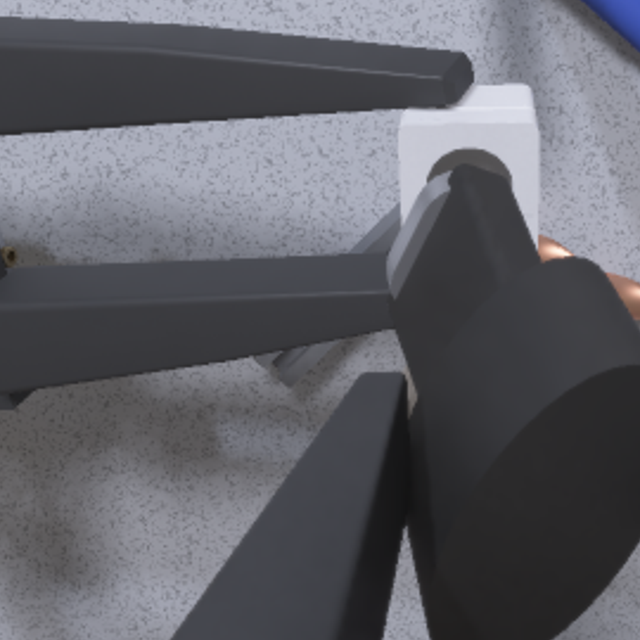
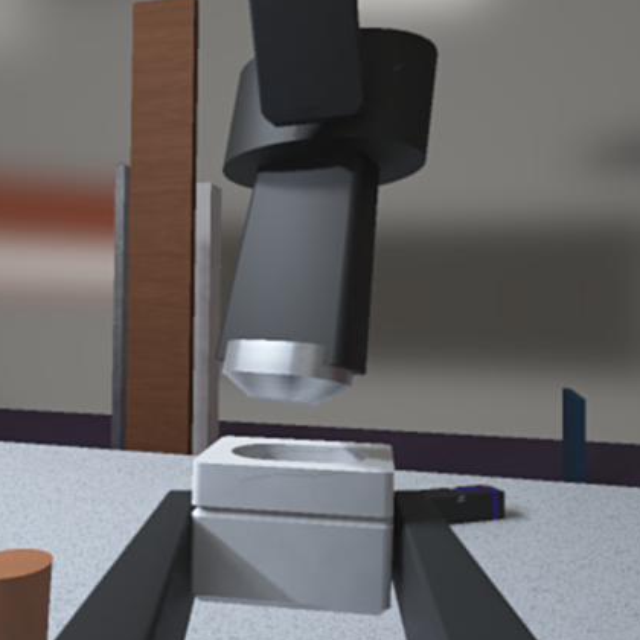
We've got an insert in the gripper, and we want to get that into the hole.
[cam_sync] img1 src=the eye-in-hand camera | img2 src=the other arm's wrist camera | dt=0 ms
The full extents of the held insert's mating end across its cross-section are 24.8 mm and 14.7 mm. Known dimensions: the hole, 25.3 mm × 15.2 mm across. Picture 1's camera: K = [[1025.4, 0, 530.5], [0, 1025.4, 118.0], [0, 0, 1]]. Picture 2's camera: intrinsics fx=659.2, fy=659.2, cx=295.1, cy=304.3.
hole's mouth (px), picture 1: [470, 215]
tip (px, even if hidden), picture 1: [440, 225]
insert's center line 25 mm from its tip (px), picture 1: [472, 311]
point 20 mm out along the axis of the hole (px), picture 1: [468, 268]
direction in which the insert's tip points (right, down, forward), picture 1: [-0.26, -0.40, 0.88]
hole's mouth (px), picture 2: [299, 452]
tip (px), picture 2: [282, 401]
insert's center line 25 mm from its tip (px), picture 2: [302, 266]
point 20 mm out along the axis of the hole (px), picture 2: [302, 343]
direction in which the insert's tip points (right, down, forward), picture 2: [-0.14, 0.97, -0.22]
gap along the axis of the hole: 0.0099 m
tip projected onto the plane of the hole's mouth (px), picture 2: [280, 457]
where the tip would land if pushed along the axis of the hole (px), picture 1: [442, 201]
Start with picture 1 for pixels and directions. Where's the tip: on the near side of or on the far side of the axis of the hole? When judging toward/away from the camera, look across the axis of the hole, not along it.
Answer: near side
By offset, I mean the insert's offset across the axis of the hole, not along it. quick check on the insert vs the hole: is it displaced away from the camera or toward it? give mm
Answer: toward the camera, 2.4 mm
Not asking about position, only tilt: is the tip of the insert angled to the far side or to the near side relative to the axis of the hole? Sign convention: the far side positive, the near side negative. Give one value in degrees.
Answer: -5
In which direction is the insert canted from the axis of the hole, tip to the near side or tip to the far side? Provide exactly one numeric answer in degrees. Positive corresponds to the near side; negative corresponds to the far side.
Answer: 5
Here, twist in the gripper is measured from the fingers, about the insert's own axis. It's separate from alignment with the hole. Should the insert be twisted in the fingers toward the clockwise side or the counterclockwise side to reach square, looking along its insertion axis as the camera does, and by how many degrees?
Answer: the counterclockwise side, 28 degrees
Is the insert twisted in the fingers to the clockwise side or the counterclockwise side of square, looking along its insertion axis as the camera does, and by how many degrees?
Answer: the clockwise side, 28 degrees
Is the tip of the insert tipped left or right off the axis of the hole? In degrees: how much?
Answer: 13 deg left
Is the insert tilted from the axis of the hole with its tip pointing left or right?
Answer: left
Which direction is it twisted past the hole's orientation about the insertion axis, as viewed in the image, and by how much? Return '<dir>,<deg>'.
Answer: clockwise,27
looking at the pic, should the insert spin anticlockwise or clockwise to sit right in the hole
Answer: anticlockwise
